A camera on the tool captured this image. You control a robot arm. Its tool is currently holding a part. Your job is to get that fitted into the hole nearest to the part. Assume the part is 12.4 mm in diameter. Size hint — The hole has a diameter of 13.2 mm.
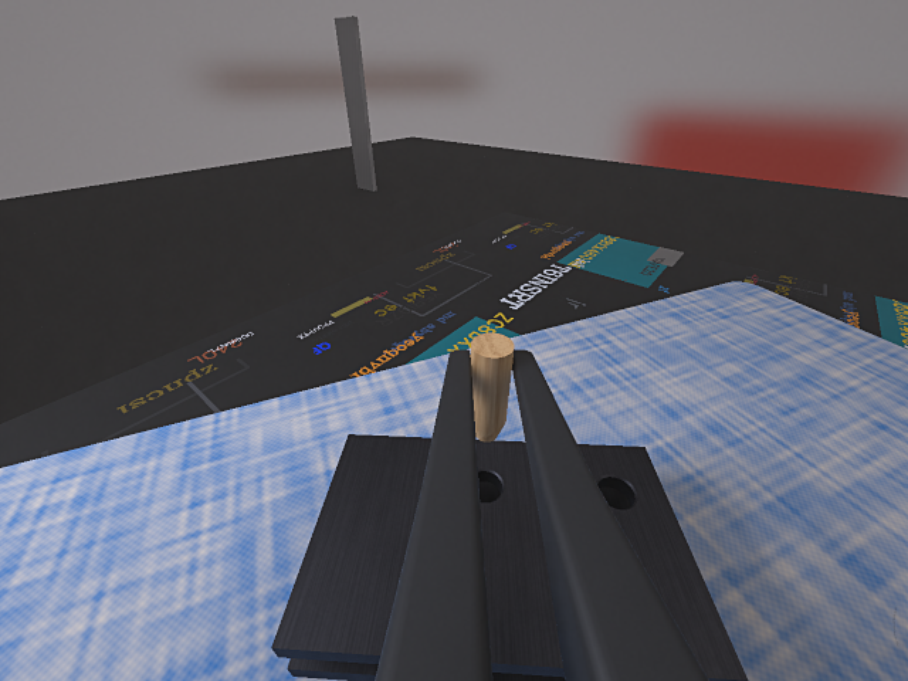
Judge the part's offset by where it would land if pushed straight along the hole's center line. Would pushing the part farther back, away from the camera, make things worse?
Yes
